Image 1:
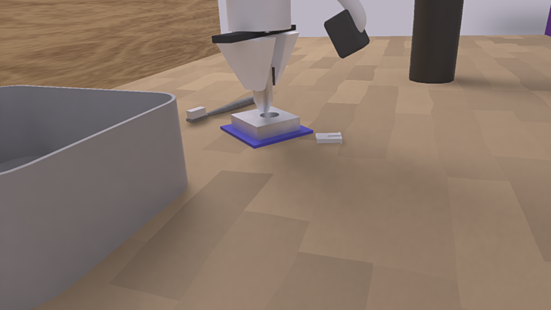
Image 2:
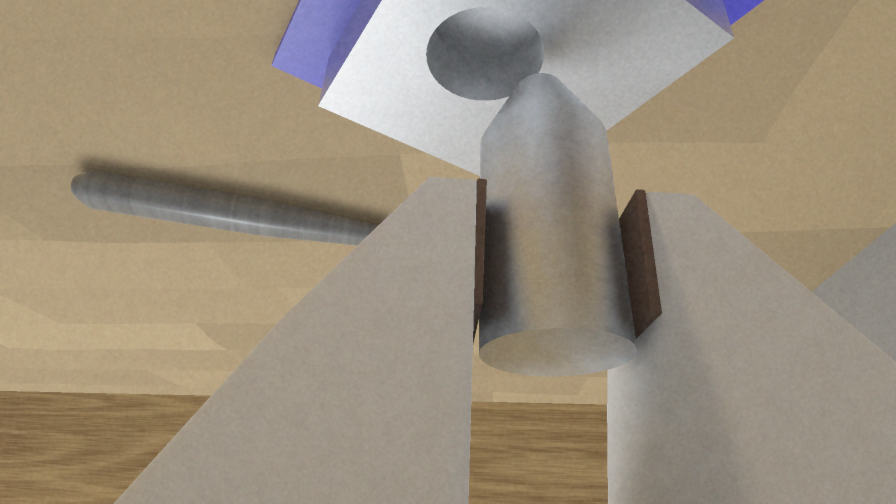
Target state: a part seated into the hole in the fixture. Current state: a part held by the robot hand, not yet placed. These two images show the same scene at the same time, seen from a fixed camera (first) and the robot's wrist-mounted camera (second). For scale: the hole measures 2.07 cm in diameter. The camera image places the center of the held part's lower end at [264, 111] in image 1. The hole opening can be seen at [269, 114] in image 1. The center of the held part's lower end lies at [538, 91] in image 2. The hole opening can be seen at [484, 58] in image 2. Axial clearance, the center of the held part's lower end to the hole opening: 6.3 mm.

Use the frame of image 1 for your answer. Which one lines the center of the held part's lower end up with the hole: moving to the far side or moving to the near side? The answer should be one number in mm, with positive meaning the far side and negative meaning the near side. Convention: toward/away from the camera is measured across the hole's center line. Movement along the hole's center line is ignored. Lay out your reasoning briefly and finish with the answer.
Image 1: tip at [264, 111], hole at [269, 114]
Image 2: tip at [538, 91], hole at [484, 58]
Let g be the gap along the axis, d the offset away from image 1's camera, and s the offset to the right in image 1
s ≈ -5.3 mm
In image 1 it looks 3.8 mm out along the axis: 0.96 g + 0.29 d = 3.8
In image 2 it looks 9.4 mm across the axis (right is positive): -0.91 d - 0.41 s = 9.4
Solving: g = 6.4 mm, d = -7.9 mm
Answer: +7.9
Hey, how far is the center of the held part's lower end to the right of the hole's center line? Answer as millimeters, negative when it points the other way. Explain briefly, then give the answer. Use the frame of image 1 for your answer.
Tip at [264, 111], hole at [269, 114]
Gap along the axis ≈ 6.3 mm
Pushed straight in, it lands at [264, 117]
Its miss has a component of 5.1 px left
Scale that way ≈ 0.96 px/mm
Offset = 5.1 / 0.96 = 5.3 mm
Answer: -5.3
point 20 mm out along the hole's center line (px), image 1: [268, 96]
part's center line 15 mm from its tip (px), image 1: [263, 97]
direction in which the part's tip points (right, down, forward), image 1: [0.05, 0.92, 0.40]
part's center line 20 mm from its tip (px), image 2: [545, 187]
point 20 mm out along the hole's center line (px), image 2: [482, 147]
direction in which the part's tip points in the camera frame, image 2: [0.03, -0.88, 0.48]
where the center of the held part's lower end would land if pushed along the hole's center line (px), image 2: [537, 65]
